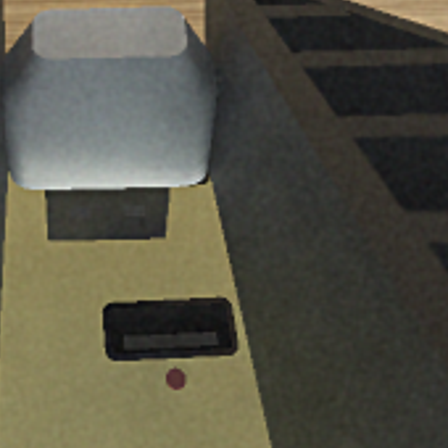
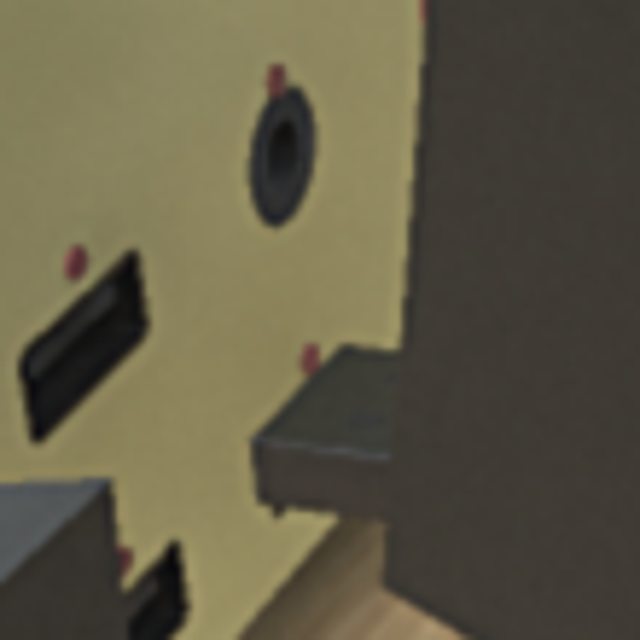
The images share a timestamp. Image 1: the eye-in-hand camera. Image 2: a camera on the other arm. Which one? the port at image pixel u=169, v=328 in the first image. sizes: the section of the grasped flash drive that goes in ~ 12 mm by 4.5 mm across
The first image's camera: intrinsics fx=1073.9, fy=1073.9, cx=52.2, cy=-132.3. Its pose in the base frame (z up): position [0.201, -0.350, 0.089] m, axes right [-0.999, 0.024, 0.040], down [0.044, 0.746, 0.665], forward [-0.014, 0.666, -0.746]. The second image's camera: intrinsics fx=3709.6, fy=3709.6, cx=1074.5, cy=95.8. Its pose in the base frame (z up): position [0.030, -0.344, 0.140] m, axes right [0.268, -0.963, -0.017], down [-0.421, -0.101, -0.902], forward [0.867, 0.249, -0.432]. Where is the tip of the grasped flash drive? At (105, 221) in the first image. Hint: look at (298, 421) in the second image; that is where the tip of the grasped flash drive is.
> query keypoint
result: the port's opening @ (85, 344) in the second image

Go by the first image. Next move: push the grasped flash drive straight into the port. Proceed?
No. Move the grasped flash drive 0.7 cm right and 0.6 cm toward the camera. Then guide it straight in.
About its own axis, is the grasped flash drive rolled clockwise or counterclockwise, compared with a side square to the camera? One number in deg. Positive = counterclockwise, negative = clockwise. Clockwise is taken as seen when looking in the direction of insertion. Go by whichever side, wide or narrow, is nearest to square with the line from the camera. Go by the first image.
4
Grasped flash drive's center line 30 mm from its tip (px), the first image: (109, 32)
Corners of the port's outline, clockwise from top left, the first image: (108, 309), (225, 303), (232, 348), (111, 355)
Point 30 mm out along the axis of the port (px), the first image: (186, 165)
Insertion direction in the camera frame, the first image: [0.02, 0.75, 0.67]
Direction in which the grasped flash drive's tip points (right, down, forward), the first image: [0.02, 0.75, 0.67]
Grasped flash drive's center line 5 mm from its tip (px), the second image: (377, 432)
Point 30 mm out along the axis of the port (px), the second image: (584, 410)
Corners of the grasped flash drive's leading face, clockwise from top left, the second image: (340, 340), (347, 407), (253, 507), (245, 437)
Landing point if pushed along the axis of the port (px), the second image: (154, 402)
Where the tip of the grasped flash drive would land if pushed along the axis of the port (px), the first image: (105, 265)
